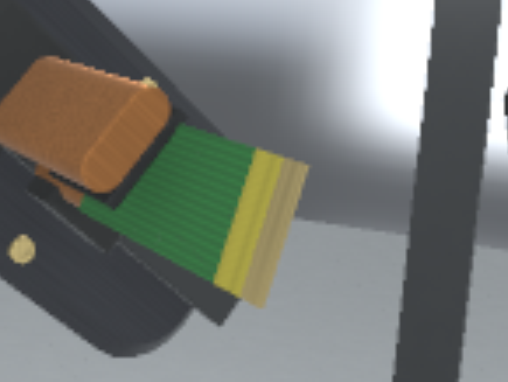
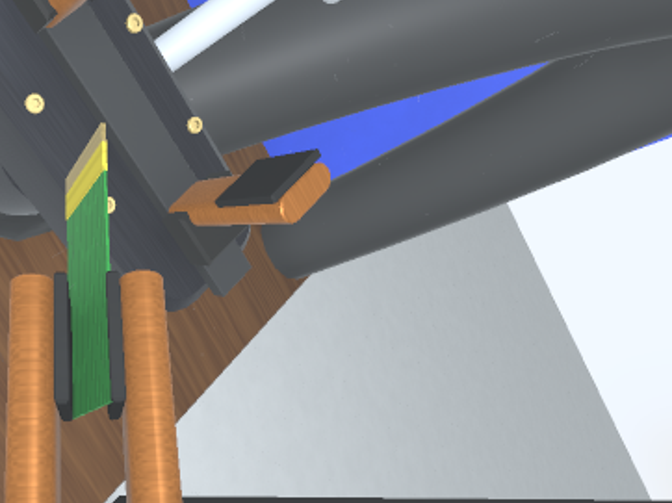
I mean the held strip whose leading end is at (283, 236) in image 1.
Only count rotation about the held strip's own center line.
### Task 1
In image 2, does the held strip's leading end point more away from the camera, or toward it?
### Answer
Away
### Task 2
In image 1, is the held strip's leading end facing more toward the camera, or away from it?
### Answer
Toward
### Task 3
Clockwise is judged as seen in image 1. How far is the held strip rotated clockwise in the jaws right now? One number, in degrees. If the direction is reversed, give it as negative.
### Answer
-23
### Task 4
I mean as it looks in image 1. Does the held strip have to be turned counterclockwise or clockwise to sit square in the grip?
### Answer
Clockwise
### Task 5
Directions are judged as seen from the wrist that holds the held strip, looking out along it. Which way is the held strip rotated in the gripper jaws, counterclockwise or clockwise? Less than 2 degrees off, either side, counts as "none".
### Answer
Clockwise
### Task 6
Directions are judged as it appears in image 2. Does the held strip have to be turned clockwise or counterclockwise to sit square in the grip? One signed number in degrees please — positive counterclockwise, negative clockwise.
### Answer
23
